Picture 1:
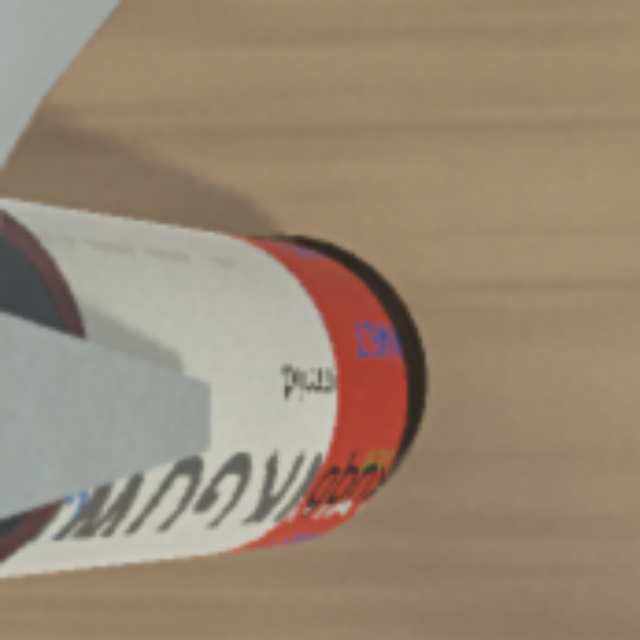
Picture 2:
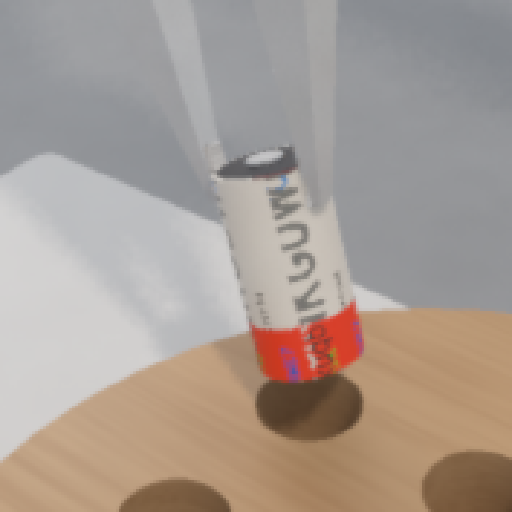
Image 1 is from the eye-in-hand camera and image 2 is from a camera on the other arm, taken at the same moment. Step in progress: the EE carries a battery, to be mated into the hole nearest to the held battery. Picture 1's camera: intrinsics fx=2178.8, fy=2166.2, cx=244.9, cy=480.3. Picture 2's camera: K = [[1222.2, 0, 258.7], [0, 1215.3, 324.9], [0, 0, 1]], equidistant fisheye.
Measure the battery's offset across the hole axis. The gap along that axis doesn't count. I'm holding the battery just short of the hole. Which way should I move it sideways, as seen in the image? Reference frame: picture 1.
Left.
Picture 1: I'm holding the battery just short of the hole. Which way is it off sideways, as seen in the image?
Right.
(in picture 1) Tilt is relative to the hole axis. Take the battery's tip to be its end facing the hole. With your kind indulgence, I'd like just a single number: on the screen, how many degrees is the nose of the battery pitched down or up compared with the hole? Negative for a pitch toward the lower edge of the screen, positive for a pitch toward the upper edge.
-5°
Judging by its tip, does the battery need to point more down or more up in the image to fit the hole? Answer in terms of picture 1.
up
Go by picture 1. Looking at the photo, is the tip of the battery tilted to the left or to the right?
To the right.
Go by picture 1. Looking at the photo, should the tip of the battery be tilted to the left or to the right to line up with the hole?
To the left.
